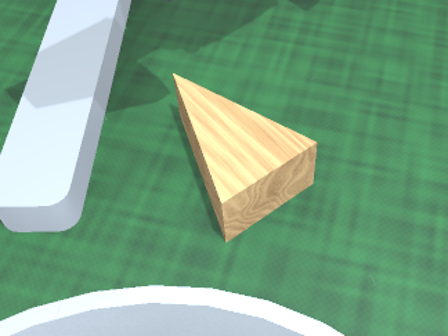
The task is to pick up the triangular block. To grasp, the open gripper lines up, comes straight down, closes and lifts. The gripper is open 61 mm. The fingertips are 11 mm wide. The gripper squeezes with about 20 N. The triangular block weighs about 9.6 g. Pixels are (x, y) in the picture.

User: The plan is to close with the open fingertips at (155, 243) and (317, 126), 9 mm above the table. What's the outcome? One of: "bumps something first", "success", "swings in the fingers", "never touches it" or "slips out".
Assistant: success
